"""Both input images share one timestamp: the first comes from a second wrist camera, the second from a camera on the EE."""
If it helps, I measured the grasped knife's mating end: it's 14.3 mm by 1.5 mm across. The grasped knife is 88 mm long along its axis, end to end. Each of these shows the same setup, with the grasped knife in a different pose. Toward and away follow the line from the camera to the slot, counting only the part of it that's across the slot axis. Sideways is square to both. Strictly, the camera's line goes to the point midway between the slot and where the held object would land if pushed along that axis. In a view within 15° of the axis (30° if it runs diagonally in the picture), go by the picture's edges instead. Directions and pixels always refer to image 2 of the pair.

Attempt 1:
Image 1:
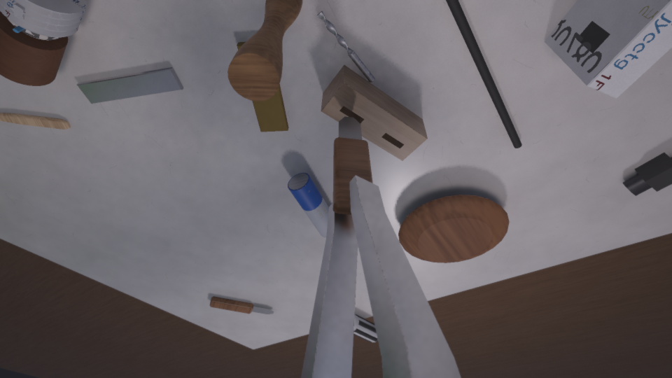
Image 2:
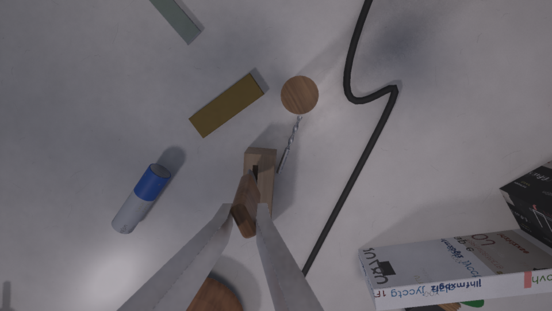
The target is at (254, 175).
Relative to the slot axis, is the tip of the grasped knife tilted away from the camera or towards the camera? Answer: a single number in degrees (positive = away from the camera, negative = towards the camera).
2

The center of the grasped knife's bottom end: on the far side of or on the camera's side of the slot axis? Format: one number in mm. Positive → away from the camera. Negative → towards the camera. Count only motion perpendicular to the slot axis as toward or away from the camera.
-1.1

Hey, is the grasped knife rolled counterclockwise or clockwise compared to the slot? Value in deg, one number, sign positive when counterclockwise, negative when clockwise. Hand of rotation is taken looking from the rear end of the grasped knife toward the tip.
28

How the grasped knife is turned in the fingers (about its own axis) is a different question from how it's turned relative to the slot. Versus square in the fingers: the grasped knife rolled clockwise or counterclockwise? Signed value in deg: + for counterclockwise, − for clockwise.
24

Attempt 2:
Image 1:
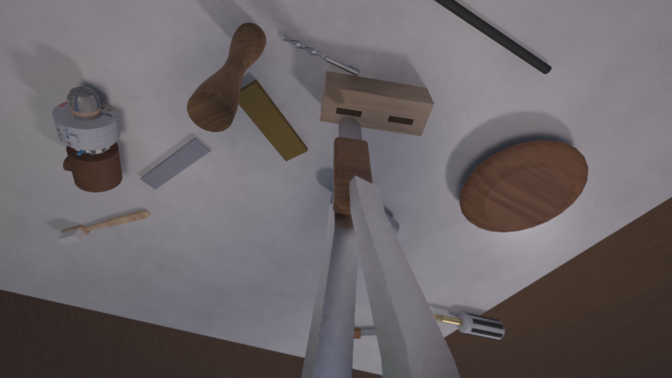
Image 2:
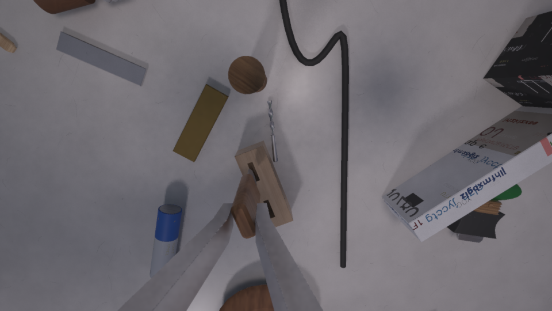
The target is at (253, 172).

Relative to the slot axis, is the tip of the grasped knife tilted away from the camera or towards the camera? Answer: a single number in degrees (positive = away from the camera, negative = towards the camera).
0

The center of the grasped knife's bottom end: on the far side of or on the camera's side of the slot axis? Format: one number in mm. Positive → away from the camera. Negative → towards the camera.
-0.1

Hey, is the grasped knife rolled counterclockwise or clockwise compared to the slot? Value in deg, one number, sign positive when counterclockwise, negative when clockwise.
0

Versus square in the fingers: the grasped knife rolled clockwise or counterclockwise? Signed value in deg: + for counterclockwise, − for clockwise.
21

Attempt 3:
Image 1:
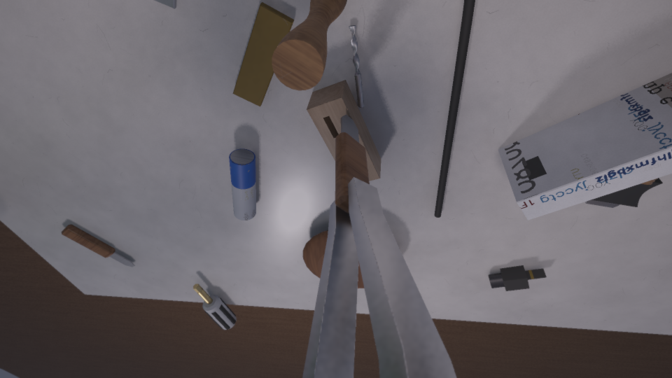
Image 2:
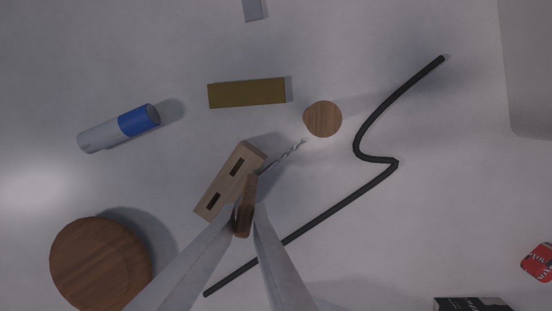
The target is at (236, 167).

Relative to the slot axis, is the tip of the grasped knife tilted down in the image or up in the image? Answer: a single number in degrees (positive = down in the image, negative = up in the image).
-5

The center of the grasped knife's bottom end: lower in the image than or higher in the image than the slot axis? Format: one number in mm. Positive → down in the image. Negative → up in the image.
5.7

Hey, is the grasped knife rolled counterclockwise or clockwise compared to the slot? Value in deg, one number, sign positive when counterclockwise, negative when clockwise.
23

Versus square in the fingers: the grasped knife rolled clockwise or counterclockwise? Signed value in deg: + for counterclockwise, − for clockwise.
-11

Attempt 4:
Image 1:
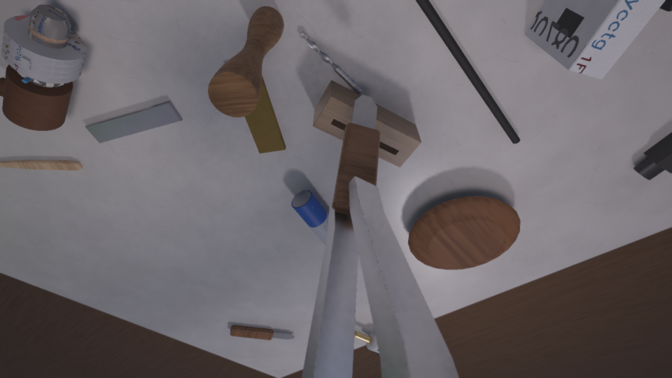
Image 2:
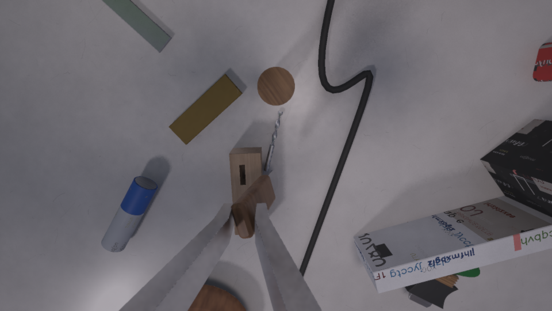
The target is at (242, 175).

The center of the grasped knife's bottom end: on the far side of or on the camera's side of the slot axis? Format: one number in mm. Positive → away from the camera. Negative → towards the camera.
-4.2

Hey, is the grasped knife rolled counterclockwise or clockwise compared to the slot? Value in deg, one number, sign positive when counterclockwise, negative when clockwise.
14

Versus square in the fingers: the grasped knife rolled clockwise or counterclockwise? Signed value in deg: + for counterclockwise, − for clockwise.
16

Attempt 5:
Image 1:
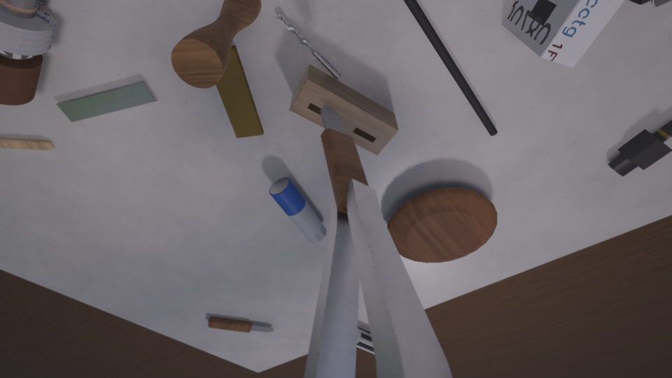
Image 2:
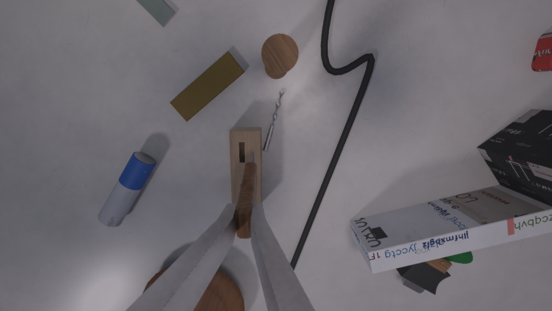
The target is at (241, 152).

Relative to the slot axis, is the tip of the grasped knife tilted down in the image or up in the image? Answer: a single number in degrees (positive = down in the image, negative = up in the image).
-12

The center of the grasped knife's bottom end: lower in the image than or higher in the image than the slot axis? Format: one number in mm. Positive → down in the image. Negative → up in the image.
0.7

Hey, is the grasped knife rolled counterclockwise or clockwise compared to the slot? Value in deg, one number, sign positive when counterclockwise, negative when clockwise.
0

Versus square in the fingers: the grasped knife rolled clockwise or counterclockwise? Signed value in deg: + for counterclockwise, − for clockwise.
0

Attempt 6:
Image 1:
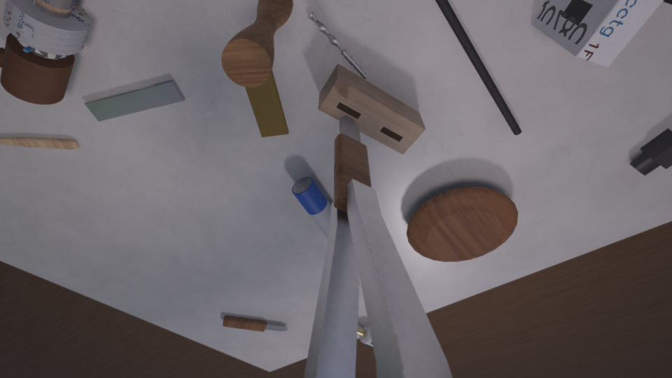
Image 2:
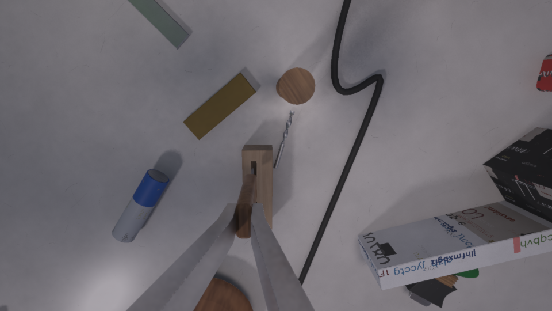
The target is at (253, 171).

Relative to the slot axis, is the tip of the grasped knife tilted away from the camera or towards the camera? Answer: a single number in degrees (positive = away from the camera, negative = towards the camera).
0

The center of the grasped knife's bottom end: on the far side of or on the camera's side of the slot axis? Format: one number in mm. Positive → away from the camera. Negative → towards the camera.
0.0

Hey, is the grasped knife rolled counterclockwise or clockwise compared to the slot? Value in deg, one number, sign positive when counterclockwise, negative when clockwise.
0

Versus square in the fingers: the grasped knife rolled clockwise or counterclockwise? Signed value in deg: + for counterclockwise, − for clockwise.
0
